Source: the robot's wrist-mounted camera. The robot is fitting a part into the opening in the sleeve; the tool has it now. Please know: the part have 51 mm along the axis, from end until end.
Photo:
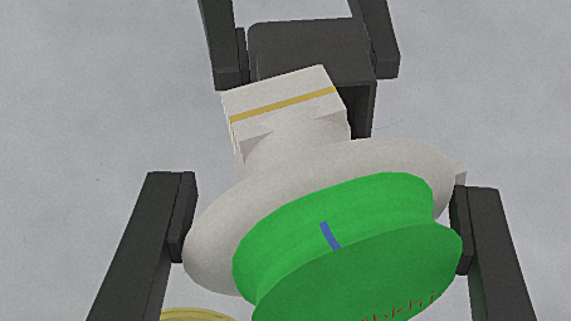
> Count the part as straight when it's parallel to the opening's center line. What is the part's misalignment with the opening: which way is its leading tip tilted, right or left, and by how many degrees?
Left, 11 degrees

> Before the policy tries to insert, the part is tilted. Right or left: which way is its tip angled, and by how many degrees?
Left, 11 degrees

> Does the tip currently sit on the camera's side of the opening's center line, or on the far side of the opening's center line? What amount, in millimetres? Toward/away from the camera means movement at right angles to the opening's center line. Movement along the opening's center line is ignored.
camera's side, 10.5 mm

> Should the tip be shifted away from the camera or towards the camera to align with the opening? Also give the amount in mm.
away, 10.5 mm

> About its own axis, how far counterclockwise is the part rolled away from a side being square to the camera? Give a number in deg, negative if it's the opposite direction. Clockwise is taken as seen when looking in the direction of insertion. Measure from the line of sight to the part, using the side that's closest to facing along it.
-11

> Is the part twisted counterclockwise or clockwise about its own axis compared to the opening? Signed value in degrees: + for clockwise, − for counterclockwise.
-6

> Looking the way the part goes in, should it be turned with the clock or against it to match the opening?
With it

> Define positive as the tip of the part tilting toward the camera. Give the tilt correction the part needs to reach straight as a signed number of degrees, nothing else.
-3

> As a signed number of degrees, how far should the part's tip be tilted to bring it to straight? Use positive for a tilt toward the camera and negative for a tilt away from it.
-3°

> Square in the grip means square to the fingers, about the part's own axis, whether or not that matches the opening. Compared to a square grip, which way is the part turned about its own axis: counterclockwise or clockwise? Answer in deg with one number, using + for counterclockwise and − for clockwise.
5
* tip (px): (276, 113)
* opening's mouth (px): (319, 125)
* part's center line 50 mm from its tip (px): (359, 293)
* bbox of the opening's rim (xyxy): [268, 84, 370, 162]
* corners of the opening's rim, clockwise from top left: (268, 92), (370, 84), (362, 154), (271, 162)
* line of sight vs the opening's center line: 45 degrees
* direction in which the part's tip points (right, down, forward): [-0.38, -0.73, 0.57]
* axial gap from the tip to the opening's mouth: 4.0 mm
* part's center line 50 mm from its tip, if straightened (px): (307, 302)
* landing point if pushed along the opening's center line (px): (274, 101)
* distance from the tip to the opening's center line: 14.1 mm
